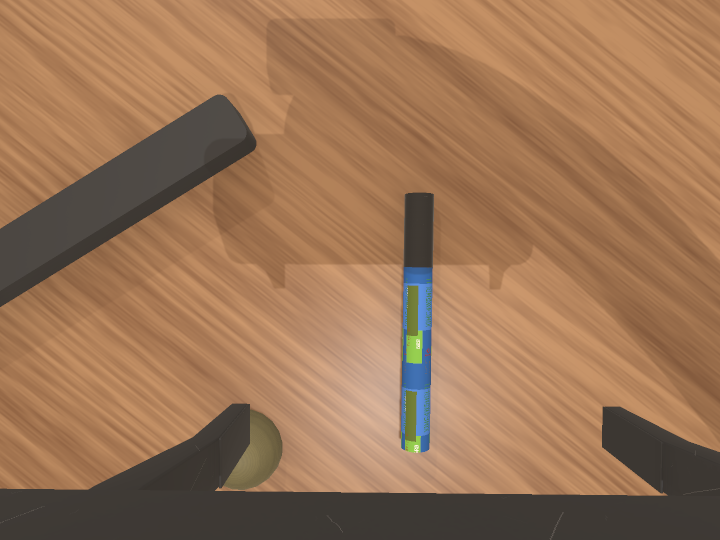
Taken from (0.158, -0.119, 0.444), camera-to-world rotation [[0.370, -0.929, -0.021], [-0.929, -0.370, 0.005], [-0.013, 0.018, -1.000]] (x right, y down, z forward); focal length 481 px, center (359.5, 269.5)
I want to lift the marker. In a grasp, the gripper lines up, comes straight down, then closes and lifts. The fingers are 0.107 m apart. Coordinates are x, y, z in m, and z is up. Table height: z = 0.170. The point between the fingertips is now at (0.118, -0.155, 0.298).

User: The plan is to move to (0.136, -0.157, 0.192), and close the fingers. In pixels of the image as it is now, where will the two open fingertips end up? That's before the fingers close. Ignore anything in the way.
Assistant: (316, 326) and (520, 327)

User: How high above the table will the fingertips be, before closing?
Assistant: 0.022 m

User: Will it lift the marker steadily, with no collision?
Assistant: No.
